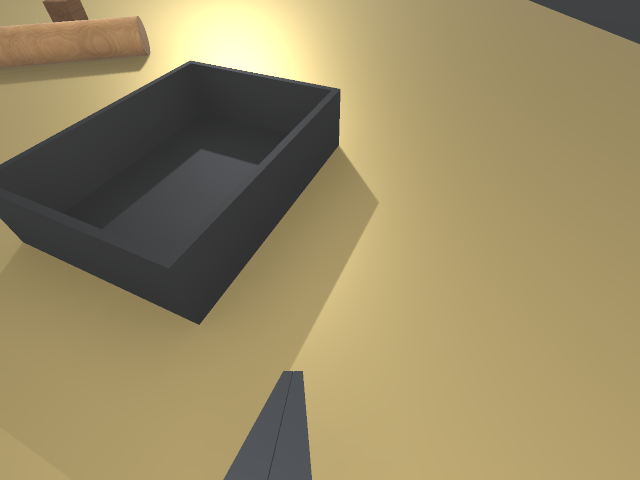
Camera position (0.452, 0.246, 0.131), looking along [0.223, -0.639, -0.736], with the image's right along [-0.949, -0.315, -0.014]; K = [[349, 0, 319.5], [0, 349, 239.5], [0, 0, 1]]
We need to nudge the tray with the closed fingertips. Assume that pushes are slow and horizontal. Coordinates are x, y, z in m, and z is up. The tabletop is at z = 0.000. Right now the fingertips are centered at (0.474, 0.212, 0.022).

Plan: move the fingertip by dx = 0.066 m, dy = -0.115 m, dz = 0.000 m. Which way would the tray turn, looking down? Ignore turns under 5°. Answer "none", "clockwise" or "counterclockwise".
counterclockwise

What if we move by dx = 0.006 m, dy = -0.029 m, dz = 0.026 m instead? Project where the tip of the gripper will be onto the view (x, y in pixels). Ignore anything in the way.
(302, 263)

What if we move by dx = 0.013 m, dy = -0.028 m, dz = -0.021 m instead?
(291, 333)
